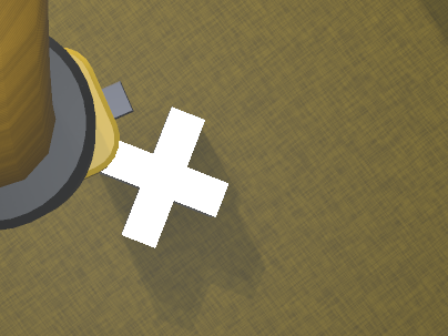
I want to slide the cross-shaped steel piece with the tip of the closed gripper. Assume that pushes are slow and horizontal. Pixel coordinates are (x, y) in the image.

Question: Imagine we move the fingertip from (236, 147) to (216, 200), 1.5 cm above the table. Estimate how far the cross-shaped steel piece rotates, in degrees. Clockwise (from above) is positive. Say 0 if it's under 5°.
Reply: 21
